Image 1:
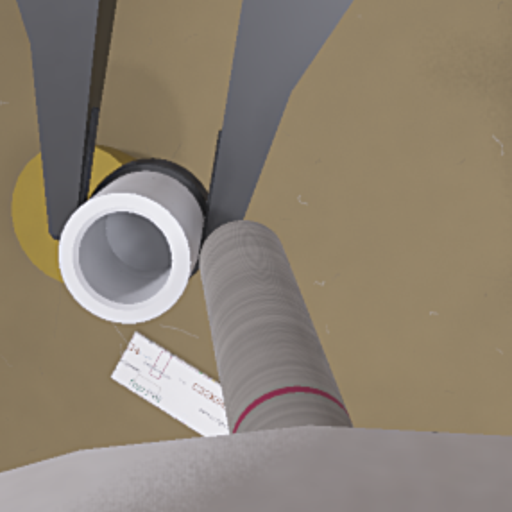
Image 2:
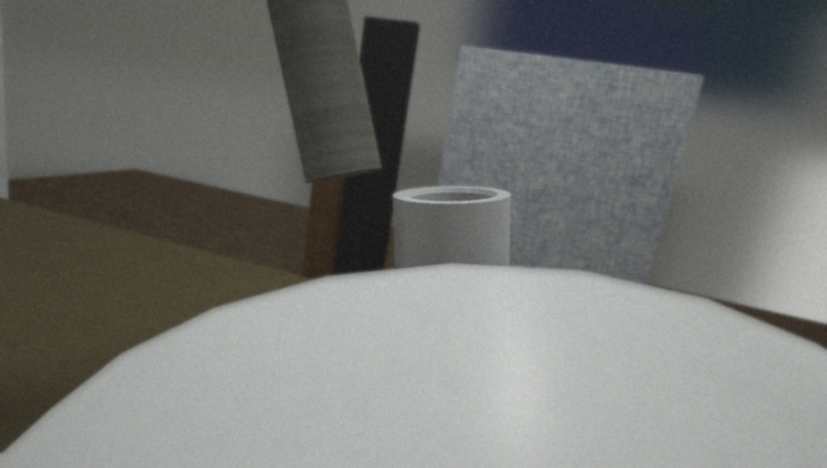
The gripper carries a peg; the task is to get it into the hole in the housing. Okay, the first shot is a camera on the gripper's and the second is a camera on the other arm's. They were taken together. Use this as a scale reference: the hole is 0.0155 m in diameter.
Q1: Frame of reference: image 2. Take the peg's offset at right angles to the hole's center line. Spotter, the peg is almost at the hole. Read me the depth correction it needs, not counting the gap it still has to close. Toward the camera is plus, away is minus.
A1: -2.4 mm
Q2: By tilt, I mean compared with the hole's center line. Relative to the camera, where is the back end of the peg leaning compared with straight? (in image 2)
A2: Away from the camera
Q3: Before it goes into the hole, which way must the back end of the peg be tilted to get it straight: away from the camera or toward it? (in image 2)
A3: The back end must be tilted 9° toward the camera.
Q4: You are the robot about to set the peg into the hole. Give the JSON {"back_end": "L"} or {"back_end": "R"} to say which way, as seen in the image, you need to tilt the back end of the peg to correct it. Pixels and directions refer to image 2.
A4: {"back_end": "R"}
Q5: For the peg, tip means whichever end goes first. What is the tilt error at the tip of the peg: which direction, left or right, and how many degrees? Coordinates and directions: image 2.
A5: Right, 10°
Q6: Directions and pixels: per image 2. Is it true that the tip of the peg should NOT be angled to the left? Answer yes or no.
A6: no
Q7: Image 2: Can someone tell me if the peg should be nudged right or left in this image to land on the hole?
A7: It should be nudged right.
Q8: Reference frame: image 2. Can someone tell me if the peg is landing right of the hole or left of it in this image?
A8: It's landing left of it.
